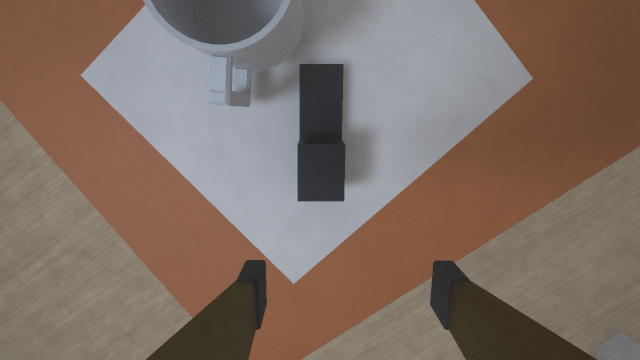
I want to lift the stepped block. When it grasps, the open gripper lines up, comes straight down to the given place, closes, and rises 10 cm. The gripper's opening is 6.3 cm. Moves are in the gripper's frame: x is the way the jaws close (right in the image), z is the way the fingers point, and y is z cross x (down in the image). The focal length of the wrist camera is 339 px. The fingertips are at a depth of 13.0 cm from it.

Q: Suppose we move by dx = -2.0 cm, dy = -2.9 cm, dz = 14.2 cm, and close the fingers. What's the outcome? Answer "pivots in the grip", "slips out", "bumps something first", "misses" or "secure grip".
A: secure grip
